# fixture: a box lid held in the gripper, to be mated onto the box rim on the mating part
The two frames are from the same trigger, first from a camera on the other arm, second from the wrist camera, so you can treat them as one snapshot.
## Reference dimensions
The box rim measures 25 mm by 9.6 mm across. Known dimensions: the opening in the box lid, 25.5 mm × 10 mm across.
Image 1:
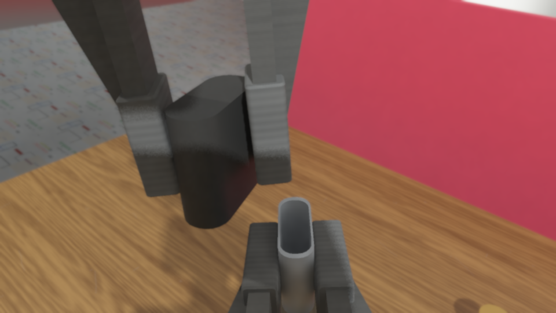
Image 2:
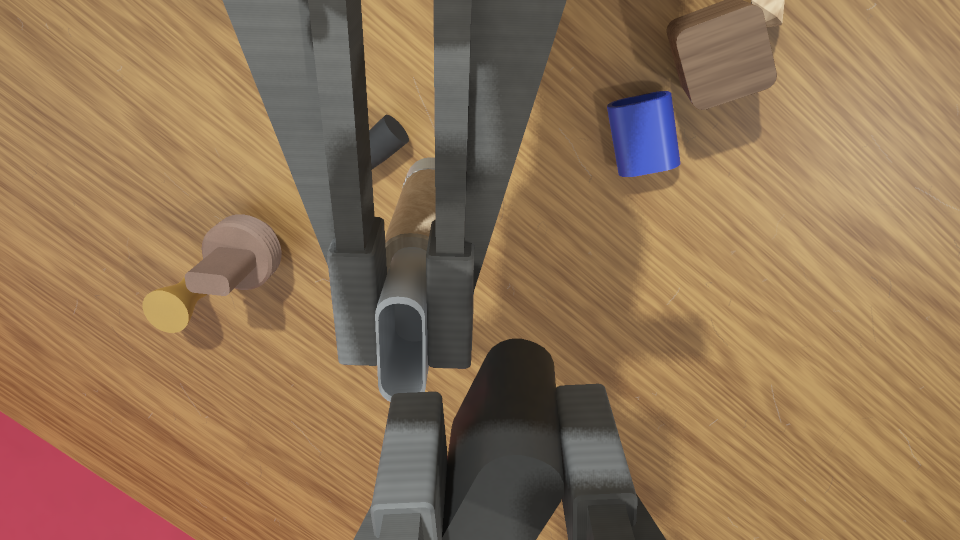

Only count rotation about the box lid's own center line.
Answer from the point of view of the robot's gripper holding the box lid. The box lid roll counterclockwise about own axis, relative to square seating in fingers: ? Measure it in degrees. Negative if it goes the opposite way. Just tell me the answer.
-26
